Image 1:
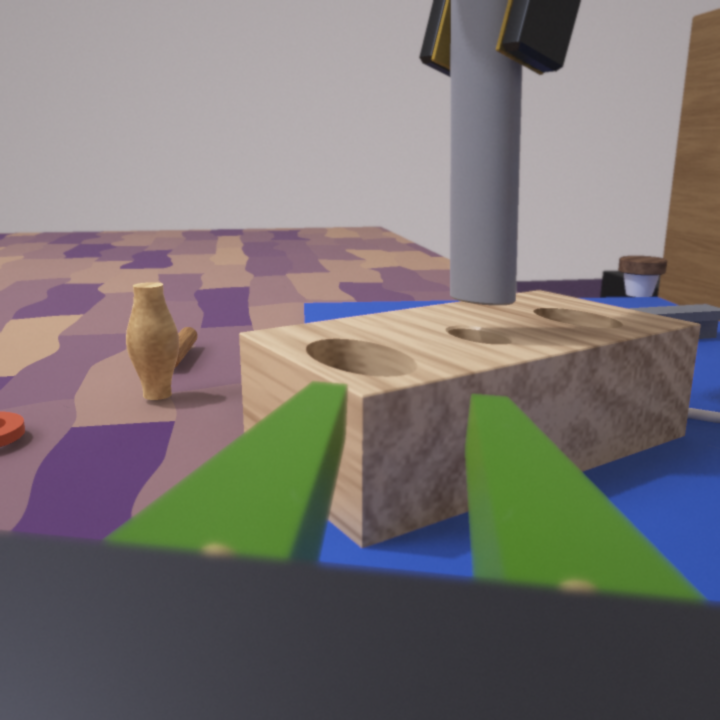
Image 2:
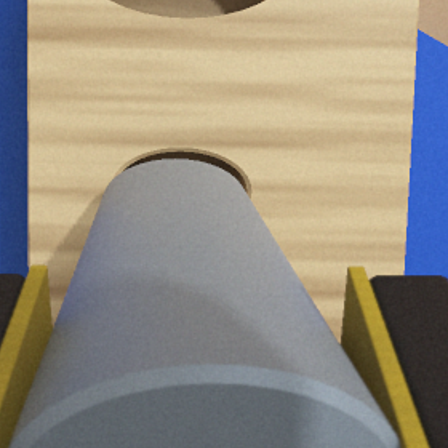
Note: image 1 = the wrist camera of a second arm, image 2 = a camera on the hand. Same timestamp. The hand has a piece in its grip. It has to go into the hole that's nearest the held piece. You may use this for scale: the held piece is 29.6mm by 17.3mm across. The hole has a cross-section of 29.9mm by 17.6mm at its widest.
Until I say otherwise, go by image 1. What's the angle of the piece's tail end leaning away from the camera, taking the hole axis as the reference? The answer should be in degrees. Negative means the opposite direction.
1

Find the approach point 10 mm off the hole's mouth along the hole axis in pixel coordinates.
(480,308)

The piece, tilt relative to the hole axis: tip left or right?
Right

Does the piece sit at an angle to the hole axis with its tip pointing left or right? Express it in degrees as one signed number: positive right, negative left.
2

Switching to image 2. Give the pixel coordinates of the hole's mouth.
(181,190)

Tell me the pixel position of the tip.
(174,199)

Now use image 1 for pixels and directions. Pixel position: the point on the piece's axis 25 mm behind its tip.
(482,230)

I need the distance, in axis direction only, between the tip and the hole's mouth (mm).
13

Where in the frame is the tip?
(481,300)

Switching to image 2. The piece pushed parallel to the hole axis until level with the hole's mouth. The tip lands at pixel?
(175,187)

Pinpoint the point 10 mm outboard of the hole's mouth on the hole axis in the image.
(180,199)

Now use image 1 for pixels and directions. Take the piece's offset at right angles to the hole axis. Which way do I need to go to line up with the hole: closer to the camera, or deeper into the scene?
Deeper into the scene.

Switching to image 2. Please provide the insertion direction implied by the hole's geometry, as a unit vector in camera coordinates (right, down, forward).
[-0.01, -0.12, 0.99]

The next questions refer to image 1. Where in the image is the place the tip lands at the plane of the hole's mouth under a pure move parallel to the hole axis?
(480,335)

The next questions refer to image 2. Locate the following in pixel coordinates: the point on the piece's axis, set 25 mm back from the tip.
(177,227)

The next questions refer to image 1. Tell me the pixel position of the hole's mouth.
(479,334)

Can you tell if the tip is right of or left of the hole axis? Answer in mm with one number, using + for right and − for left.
0

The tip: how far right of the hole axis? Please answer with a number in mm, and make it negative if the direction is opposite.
0
